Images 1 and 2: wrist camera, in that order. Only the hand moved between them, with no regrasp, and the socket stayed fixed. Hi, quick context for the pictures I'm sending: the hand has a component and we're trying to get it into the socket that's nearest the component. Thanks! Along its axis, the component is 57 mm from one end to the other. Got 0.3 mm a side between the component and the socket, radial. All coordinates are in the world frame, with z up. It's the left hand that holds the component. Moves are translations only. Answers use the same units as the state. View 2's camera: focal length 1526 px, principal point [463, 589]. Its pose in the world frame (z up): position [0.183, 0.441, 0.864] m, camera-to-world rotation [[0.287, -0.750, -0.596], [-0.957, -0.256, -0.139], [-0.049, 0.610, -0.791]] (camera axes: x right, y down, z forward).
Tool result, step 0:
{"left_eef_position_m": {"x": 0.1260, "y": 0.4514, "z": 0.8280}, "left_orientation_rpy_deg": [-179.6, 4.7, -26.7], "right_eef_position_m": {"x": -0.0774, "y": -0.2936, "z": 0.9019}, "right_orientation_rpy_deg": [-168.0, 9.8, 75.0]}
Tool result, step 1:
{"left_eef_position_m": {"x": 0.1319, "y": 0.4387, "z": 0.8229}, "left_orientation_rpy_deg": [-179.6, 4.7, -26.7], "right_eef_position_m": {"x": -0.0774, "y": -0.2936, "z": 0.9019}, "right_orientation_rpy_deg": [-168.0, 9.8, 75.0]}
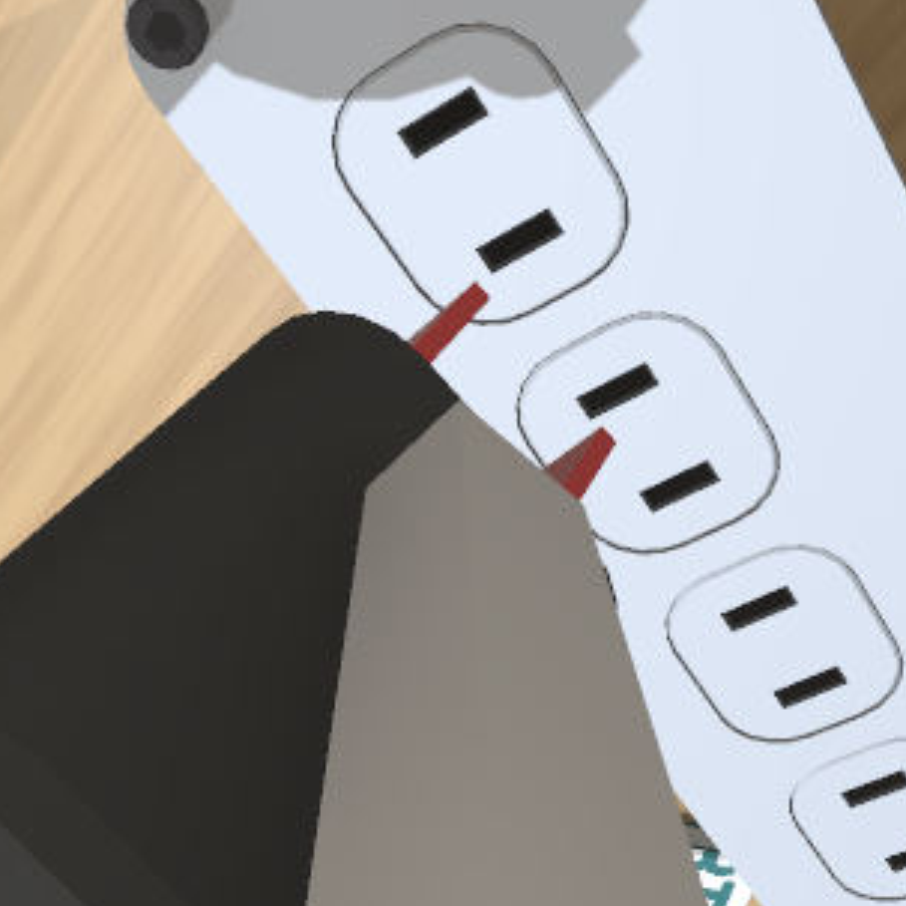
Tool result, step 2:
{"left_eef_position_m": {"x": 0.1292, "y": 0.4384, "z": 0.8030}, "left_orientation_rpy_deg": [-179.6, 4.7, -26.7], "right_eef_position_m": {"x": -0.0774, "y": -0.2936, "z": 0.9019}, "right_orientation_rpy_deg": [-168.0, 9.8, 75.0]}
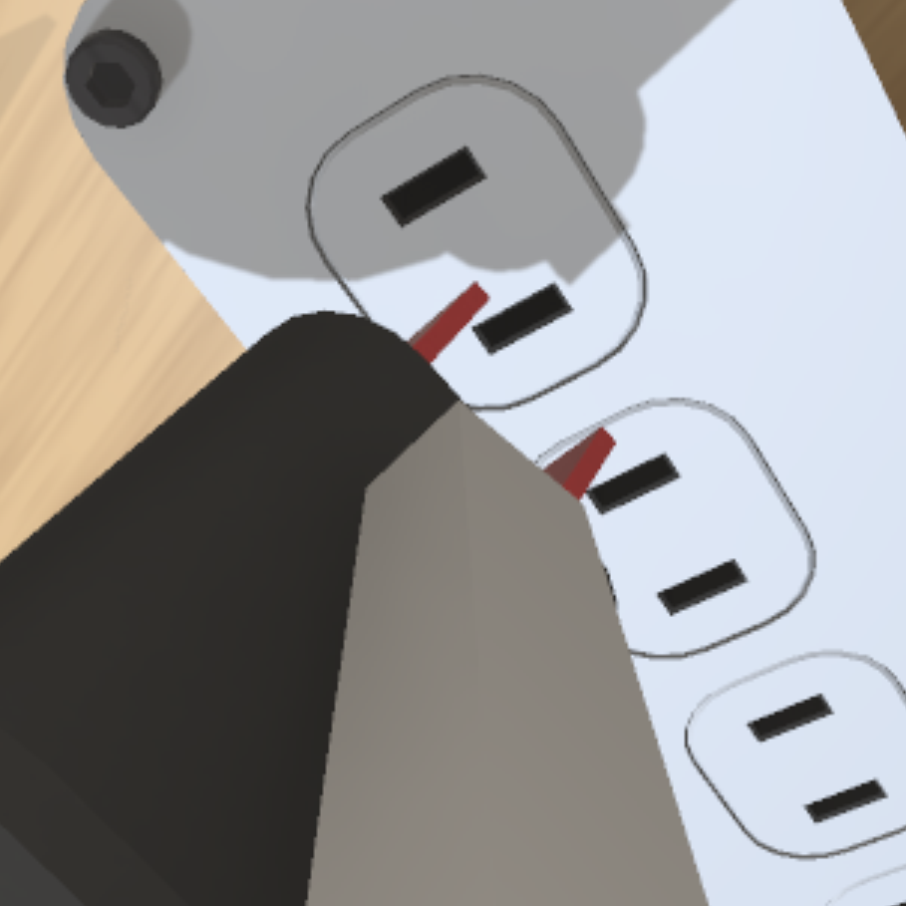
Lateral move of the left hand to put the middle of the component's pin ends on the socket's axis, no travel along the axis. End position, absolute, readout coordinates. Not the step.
{"x": 0.1293, "y": 0.4419, "z": 0.8030}
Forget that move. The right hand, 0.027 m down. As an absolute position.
{"x": -0.0774, "y": -0.2936, "z": 0.8749}
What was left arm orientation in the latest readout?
[-179.6, 4.7, -26.7]
